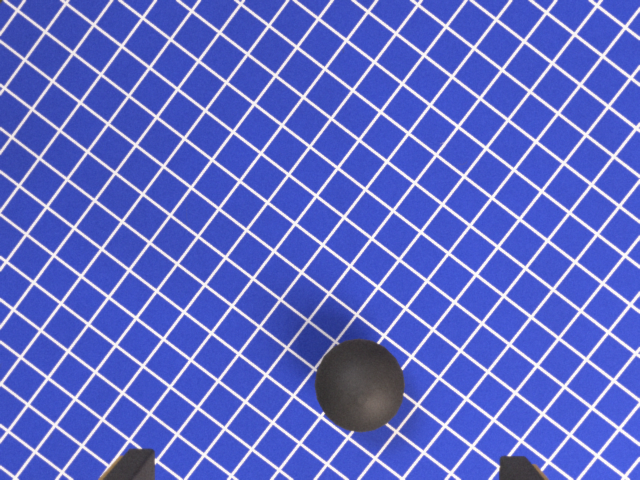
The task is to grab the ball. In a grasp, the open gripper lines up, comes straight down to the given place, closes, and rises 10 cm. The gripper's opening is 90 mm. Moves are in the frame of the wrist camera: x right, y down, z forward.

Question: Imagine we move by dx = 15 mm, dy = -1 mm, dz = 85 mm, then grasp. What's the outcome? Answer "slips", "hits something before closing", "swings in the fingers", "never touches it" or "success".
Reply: success

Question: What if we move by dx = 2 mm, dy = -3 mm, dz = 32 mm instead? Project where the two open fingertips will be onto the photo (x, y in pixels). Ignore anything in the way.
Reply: [191, 417] and [468, 423]

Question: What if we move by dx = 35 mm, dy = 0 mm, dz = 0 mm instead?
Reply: [286, 472] and [630, 479]

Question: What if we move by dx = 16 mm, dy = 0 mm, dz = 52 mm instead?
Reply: [243, 407] and [491, 412]

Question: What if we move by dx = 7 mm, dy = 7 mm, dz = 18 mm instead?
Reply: [196, 469] and [499, 475]
